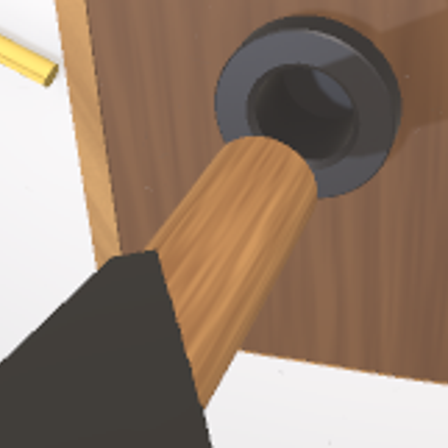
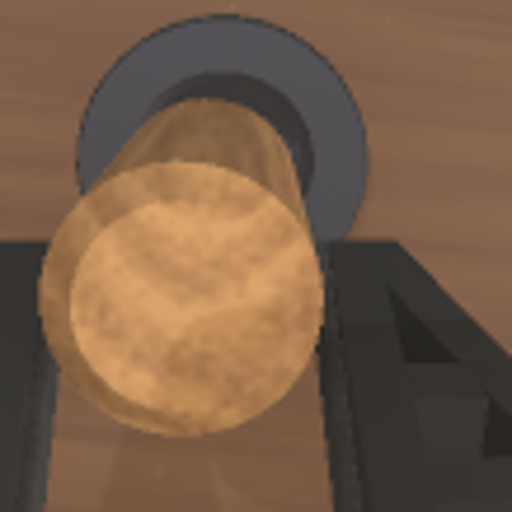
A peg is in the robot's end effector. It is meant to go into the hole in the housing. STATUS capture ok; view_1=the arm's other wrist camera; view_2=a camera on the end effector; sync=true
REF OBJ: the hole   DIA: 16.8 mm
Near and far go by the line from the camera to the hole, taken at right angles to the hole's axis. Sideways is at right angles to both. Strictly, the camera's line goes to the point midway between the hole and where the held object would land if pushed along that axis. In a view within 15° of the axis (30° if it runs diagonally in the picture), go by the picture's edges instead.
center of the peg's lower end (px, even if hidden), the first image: (267, 180)
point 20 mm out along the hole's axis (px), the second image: (218, 189)
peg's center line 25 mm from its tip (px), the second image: (198, 224)

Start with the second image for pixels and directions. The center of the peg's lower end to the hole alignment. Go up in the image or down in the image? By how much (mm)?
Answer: 0 mm

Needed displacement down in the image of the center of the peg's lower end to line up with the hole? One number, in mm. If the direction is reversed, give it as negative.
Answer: 0

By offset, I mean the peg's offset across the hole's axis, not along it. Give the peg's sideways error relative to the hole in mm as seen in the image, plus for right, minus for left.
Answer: -1 mm

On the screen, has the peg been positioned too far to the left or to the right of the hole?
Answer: It has been positioned too far to the left.
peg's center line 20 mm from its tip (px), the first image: (218, 255)
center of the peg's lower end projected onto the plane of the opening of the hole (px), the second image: (211, 159)
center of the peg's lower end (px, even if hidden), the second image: (207, 184)
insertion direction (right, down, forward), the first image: [0.39, -0.47, 0.79]
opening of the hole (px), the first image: (302, 118)
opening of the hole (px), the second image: (222, 162)
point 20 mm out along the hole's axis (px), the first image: (265, 177)
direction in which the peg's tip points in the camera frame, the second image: [0.04, 0.03, 1.00]
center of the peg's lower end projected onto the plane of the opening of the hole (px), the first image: (301, 123)
